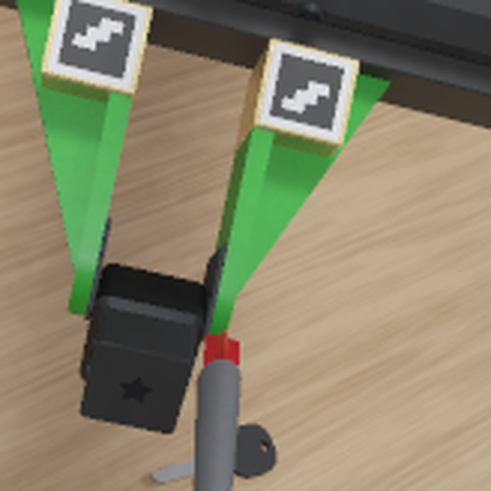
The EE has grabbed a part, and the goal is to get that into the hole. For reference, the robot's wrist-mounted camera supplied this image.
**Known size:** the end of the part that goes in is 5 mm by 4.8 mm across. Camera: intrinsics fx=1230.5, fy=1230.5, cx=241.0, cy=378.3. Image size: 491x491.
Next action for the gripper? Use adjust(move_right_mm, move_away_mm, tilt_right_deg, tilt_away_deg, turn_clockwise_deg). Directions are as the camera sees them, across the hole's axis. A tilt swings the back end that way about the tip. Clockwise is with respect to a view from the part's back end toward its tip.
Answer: adjust(-12.7, 32.6, 0, 0, 0)

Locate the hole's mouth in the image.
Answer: (135, 390)

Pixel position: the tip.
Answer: (221, 342)

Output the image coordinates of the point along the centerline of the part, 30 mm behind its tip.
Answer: (213, 485)

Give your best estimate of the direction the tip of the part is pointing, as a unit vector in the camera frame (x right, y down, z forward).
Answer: [0.02, -0.62, 0.78]

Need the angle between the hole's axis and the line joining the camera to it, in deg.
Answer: 39°

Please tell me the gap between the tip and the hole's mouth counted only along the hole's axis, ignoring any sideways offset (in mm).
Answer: 26.9 mm

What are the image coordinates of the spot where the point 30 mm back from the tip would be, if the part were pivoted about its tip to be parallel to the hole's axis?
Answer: (213, 485)
